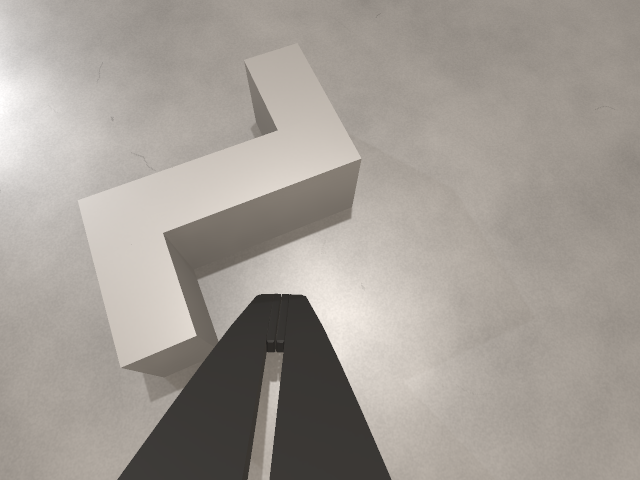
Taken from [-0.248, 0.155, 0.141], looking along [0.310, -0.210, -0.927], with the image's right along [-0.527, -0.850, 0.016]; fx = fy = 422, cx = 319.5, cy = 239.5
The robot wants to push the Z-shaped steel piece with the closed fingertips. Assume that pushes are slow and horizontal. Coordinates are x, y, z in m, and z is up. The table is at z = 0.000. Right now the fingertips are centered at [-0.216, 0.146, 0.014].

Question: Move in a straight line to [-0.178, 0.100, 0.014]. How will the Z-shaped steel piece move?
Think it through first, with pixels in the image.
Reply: The push goes from [281, 298] to [341, 142].
In the image, it goes mostly up.
The center of mass is at [233, 204].
The push's line passes right of the center of mass.
Pushing up, right of the center of mass, turns it counterclockwise.
Answer: It slides, and turns counterclockwise by about 20° (seen from above).

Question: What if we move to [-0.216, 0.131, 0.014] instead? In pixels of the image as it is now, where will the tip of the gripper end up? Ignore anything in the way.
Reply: [324, 273]
